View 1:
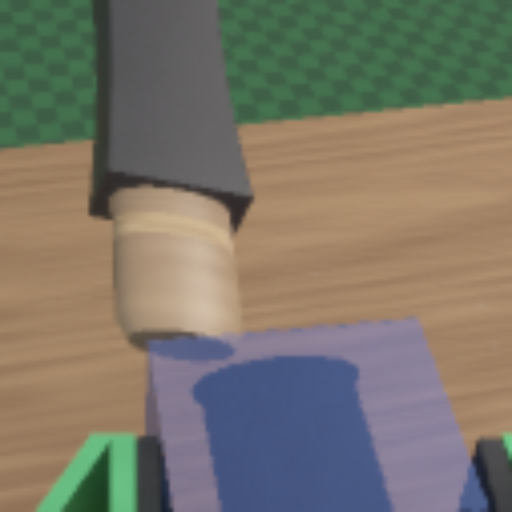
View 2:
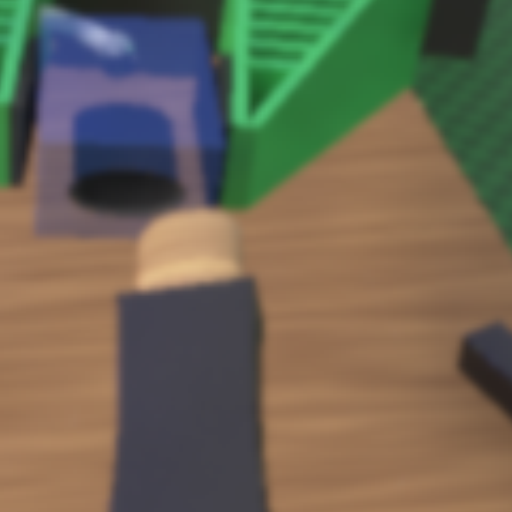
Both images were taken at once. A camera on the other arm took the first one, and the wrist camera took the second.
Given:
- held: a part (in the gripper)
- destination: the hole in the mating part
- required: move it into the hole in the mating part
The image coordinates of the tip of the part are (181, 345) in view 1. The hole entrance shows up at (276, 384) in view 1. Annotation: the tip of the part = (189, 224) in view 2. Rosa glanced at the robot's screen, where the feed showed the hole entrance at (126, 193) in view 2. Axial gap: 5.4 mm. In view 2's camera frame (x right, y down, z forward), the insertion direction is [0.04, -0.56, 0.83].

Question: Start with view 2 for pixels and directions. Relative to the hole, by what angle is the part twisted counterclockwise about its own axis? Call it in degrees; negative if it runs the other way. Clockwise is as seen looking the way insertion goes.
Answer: 16

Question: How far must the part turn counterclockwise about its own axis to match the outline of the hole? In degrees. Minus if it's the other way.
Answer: -16

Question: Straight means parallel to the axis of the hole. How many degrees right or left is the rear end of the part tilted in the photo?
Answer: 4° left.

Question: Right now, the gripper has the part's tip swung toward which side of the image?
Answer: Right

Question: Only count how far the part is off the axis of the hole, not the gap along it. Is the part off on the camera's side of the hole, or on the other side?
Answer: the other side

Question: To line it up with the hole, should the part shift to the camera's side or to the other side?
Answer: the camera's side

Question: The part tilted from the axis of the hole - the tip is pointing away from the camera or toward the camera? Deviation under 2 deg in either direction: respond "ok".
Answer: away

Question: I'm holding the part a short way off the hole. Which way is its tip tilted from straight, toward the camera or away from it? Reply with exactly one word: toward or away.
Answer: away

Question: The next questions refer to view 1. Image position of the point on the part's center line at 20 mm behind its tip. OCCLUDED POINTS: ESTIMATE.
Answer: (169, 183)

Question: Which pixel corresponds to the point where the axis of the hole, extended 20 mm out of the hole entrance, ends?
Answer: (235, 217)

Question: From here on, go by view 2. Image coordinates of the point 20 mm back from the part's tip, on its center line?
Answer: (190, 326)

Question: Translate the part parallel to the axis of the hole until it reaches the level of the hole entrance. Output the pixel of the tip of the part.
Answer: (186, 199)

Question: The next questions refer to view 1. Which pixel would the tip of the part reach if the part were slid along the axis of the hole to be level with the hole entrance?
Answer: (190, 396)
